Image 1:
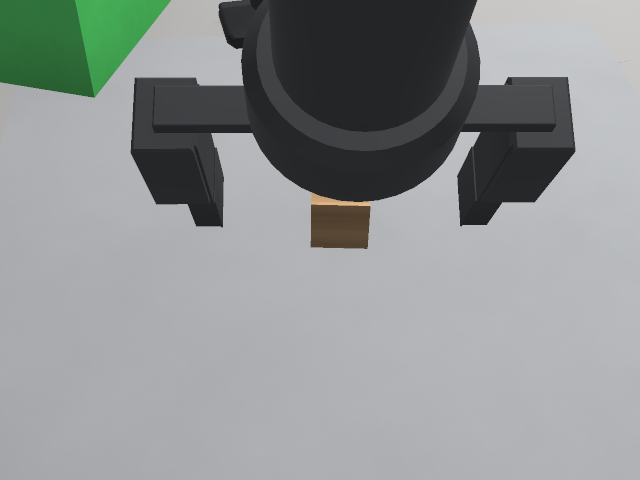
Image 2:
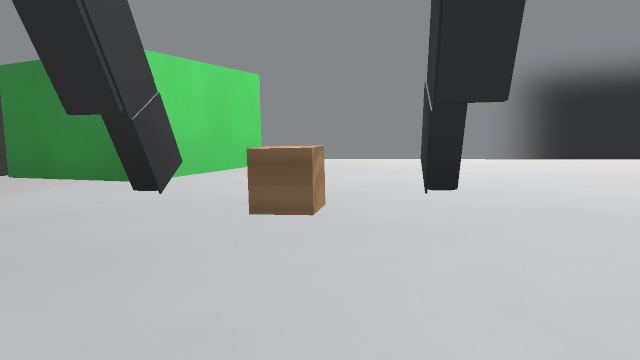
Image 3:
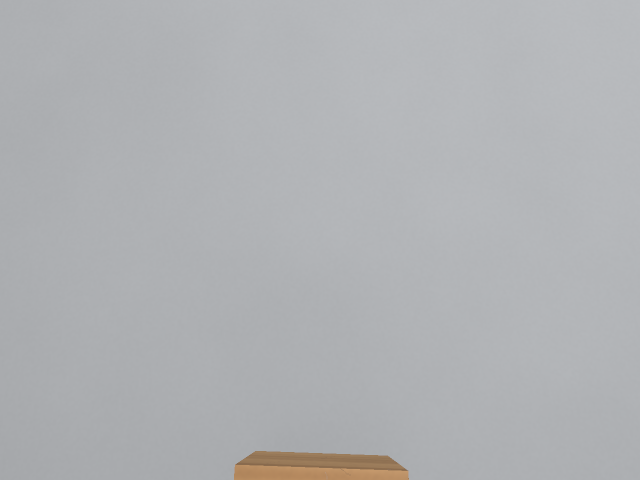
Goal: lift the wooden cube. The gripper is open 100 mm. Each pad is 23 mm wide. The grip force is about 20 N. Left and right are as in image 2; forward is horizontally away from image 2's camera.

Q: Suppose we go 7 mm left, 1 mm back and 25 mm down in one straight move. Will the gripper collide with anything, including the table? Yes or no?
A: Yes
